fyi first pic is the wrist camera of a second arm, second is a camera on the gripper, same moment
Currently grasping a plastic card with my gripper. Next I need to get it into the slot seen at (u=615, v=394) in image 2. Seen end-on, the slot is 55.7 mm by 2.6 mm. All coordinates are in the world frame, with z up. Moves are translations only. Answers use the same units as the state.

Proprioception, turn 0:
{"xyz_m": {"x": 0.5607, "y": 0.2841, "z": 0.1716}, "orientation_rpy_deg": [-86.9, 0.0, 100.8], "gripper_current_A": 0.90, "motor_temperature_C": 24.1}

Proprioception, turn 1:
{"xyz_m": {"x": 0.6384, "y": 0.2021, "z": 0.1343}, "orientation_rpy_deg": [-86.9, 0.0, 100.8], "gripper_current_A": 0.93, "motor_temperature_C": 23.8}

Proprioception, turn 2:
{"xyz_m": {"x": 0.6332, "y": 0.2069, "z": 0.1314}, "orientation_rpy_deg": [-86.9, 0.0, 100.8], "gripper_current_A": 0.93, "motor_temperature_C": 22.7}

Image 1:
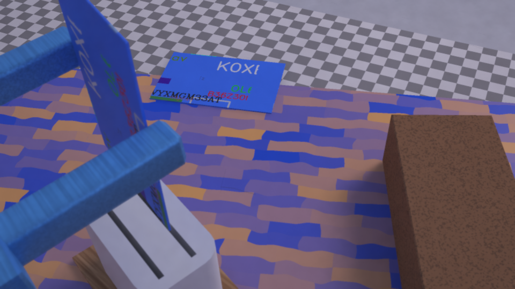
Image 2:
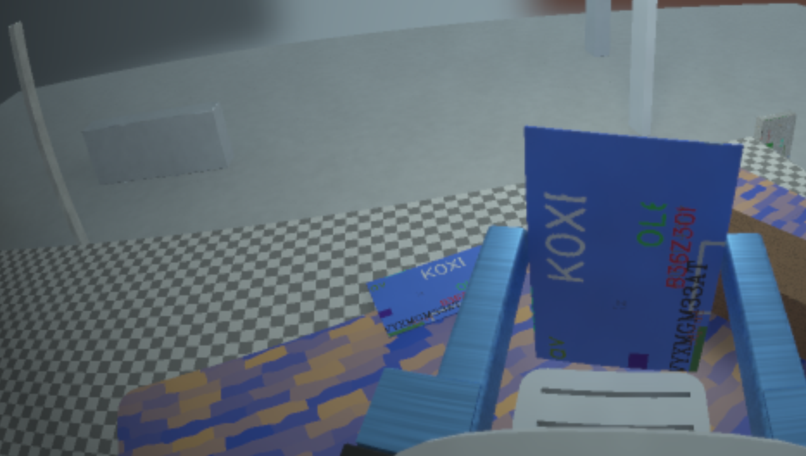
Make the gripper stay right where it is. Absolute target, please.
{"x": 0.6332, "y": 0.2069, "z": 0.1314}
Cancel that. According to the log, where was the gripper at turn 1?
{"x": 0.6384, "y": 0.2021, "z": 0.1343}
